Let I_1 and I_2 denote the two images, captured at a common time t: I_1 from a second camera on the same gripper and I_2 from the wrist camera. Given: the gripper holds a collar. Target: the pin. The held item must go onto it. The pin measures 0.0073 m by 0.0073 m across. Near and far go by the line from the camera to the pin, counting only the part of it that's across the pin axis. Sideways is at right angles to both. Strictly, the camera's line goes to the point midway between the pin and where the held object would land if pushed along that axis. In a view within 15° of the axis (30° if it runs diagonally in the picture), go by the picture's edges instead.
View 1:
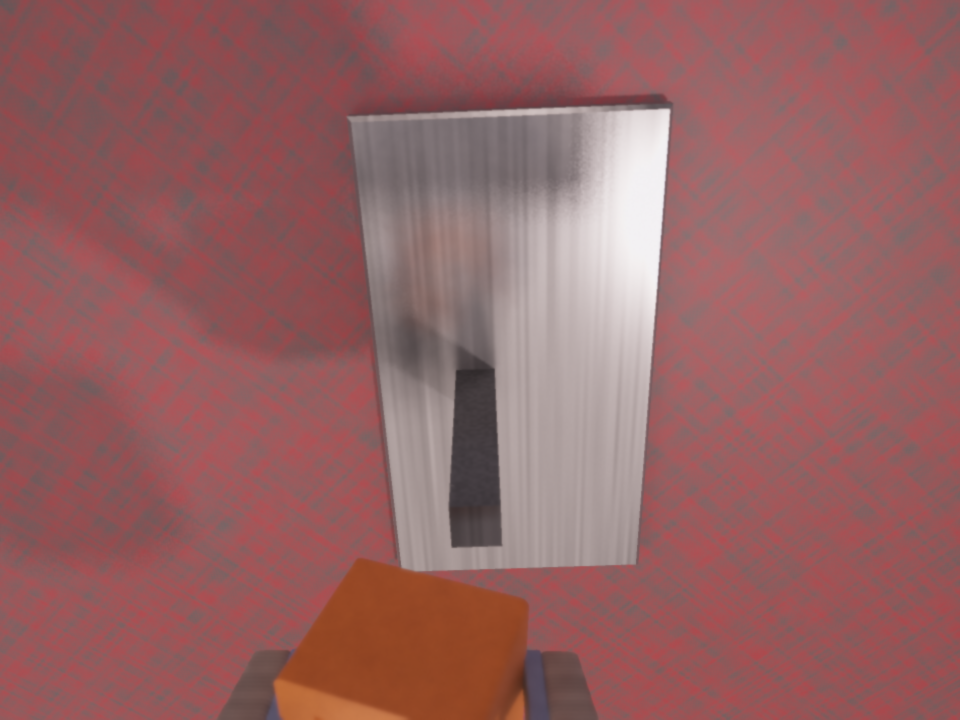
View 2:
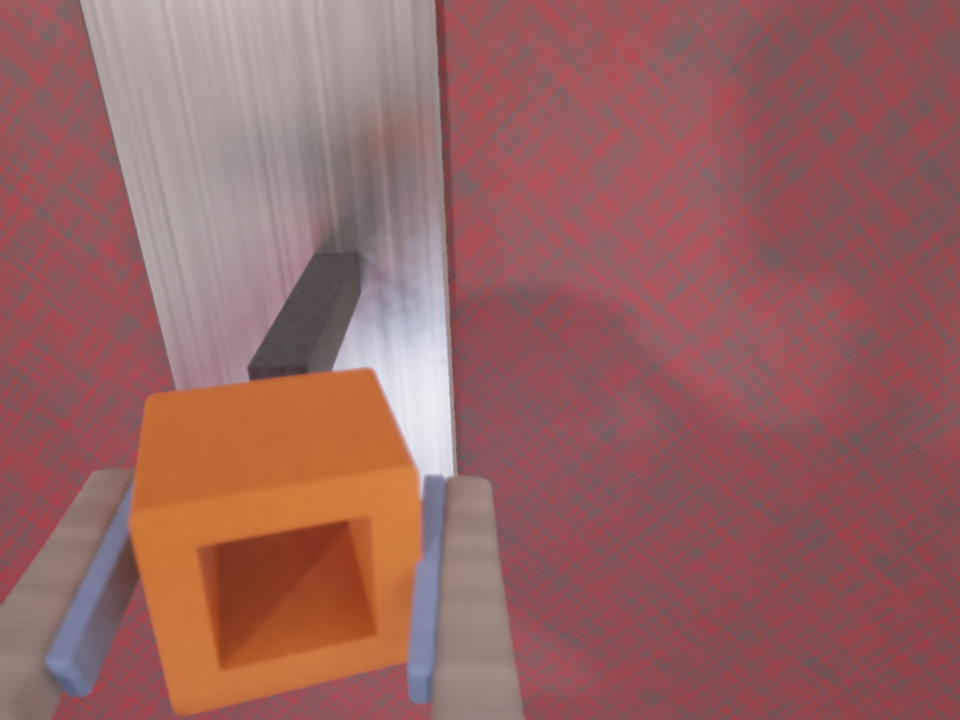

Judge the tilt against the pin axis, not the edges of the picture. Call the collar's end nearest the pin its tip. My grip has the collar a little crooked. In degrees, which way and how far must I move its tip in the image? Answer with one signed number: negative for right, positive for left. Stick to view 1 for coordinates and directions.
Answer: 18°

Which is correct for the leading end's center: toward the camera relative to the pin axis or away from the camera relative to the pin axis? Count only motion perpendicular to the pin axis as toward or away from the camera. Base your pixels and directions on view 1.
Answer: away

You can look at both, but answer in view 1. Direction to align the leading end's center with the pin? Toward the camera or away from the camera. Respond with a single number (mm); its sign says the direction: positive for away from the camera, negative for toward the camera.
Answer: -2.0

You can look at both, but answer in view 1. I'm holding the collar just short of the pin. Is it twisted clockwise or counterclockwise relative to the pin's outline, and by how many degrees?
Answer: Clockwise, 3 degrees.

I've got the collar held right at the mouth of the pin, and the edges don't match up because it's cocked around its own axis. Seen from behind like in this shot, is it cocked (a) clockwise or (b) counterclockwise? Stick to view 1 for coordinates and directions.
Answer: a

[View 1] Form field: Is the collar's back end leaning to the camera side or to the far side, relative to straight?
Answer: The back end leans 2° to the far side.

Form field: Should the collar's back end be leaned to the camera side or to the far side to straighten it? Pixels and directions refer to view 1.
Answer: The back end should be leaned 2° to the camera side.

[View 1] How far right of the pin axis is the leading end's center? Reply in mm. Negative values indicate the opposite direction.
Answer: -4.0
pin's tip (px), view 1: (475, 527)
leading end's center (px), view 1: (441, 640)
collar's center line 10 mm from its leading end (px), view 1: (409, 710)
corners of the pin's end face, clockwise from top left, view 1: (448, 507), (501, 505), (502, 546), (451, 547)
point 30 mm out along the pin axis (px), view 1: (475, 712)
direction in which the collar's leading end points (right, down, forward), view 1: [0.31, -0.45, 0.83]
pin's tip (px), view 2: (281, 392)
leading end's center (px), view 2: (275, 471)
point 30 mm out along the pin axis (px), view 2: (200, 564)
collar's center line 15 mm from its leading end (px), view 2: (290, 570)
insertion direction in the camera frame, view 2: [0.00, -0.47, 0.88]
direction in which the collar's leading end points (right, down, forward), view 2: [-0.31, -0.43, 0.85]
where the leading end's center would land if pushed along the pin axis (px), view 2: (313, 380)
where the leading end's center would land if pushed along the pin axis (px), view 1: (447, 537)

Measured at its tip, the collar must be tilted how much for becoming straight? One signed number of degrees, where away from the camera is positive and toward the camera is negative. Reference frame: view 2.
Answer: -9°

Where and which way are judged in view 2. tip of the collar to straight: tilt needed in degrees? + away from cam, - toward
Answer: -9°

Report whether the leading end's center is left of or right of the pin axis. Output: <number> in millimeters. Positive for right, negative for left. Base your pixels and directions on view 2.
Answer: 2.9

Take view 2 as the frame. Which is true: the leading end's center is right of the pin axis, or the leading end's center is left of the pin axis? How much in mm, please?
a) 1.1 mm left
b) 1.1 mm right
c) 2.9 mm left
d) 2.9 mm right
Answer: d
